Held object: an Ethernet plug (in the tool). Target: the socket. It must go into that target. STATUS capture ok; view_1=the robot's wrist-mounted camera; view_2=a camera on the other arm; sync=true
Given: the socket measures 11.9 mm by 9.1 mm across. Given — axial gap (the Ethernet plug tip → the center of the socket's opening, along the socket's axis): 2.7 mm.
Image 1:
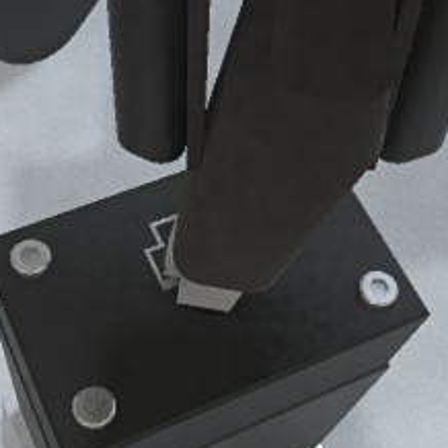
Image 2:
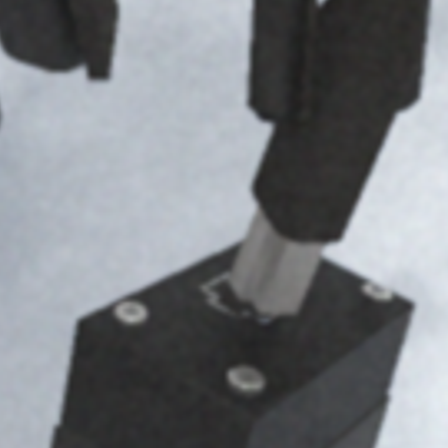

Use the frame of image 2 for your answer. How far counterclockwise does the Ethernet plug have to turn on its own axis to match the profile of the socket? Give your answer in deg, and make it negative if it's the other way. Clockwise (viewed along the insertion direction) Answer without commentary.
32
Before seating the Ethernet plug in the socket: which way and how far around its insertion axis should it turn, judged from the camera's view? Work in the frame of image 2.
counterclockwise 32°
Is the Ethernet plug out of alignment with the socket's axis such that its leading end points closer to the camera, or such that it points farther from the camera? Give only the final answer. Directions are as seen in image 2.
Farther
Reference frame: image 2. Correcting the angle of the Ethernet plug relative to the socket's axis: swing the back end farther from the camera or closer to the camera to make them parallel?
Farther
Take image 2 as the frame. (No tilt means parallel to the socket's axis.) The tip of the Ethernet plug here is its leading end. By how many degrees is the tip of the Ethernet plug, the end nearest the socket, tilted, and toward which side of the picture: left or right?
7° to the left
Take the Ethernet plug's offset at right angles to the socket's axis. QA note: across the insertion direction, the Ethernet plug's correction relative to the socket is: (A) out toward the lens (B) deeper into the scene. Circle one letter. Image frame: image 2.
B
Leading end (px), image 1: (208, 264)
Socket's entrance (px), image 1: (196, 254)
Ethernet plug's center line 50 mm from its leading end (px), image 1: (321, 53)
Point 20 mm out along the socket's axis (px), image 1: (214, 173)
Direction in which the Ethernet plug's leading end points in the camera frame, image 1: [-0.13, 0.33, 0.94]
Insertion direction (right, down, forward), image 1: [-0.08, 0.46, 0.89]
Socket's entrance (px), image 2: (245, 297)
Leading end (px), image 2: (263, 291)
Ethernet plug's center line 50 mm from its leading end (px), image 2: (377, 11)
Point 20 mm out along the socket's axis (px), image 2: (271, 187)
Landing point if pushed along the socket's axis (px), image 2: (260, 306)
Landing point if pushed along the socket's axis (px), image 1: (205, 273)
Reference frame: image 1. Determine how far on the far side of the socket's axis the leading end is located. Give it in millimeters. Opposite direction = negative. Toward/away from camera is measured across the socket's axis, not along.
-2.4
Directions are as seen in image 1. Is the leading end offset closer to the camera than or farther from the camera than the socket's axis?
Closer
